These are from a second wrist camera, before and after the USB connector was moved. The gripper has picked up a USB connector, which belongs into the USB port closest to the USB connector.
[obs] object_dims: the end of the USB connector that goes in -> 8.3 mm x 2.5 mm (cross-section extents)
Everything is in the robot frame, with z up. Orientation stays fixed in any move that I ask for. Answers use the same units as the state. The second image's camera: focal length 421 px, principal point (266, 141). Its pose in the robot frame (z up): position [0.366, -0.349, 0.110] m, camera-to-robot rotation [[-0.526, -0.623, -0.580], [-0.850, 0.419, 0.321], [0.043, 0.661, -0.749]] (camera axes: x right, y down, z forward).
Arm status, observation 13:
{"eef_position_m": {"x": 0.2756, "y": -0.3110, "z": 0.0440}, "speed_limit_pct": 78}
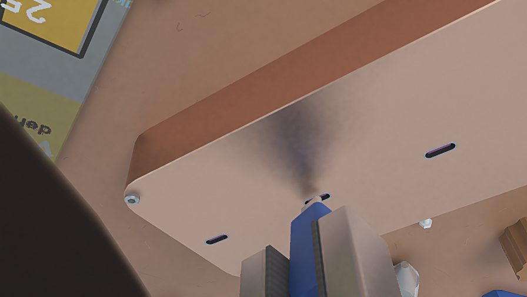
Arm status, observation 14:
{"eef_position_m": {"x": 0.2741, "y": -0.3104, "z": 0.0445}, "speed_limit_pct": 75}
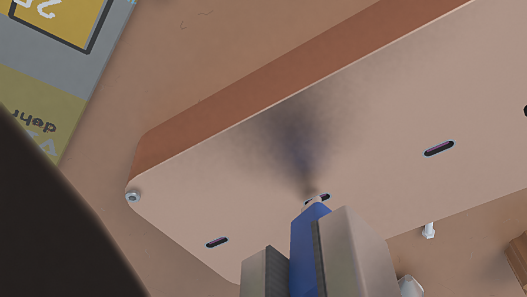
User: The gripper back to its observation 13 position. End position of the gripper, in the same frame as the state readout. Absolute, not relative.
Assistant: {"x": 0.2756, "y": -0.3110, "z": 0.0440}
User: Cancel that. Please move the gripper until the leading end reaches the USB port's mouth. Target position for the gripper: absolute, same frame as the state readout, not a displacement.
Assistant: {"x": 0.2726, "y": -0.3121, "z": 0.0425}
